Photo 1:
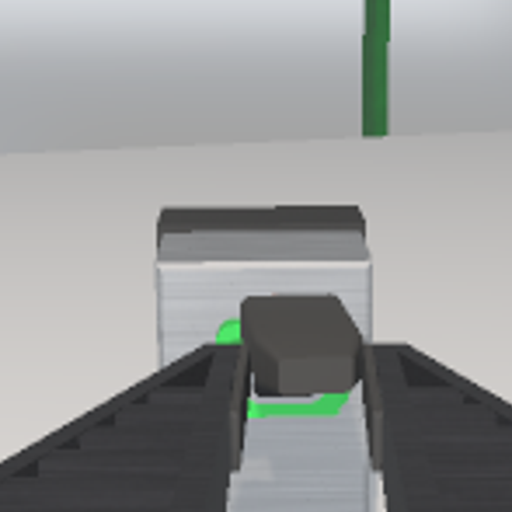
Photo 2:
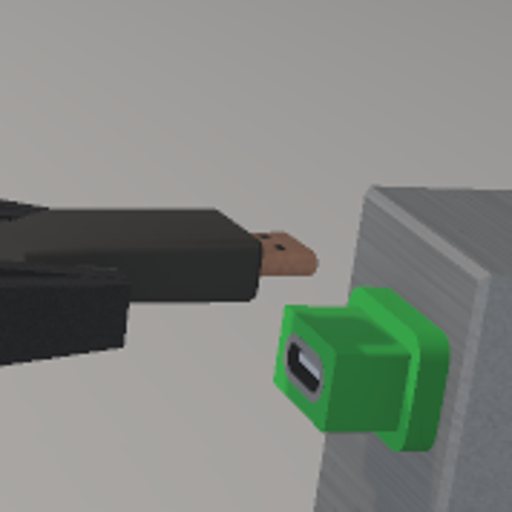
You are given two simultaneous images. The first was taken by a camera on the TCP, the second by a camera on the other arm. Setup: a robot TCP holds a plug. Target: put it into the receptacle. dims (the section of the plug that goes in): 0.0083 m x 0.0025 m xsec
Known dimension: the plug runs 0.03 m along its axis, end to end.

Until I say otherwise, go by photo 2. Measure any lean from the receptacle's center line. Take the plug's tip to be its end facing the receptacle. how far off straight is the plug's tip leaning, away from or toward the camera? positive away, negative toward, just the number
+5°
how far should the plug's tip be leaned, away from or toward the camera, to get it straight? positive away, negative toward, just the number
-5°
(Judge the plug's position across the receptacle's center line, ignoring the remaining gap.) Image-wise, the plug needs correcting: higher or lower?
Lower
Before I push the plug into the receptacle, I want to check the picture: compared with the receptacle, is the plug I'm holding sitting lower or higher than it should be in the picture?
higher
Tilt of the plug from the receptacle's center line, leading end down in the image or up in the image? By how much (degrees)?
up, 2°
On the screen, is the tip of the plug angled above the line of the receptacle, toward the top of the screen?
Yes
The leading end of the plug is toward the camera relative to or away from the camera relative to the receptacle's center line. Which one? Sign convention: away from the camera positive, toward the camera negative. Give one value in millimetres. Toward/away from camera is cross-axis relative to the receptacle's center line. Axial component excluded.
-3.6
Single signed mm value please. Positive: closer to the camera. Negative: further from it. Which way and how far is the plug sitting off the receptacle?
3.6
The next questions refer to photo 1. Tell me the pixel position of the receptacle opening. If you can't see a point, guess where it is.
[285, 385]
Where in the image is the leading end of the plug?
[283, 303]
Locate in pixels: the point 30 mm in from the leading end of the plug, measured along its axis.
[315, 374]
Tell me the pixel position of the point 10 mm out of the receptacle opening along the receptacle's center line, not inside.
[287, 410]
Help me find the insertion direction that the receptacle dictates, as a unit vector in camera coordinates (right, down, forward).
[-0.05, -0.28, 0.96]
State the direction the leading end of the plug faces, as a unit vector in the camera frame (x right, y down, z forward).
[-0.13, -0.28, 0.95]
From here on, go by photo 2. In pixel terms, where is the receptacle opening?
[303, 367]
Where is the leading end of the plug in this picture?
[300, 253]
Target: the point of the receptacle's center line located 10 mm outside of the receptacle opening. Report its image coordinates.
[210, 367]
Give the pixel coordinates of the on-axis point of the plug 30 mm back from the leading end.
[13, 256]
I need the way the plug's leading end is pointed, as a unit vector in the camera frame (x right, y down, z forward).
[0.93, -0.06, 0.36]
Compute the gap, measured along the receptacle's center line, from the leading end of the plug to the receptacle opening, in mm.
2.1 mm
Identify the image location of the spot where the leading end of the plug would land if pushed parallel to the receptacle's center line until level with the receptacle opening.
[320, 254]
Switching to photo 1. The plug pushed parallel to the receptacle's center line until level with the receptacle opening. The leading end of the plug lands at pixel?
[282, 299]
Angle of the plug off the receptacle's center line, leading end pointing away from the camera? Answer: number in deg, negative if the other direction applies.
-1
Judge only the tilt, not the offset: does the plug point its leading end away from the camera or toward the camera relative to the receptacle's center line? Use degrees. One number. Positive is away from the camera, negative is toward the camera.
-1
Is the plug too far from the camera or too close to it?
Too close to the camera, by 11.8 mm.
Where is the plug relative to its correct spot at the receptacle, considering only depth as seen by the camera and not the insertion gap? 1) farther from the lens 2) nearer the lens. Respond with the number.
2
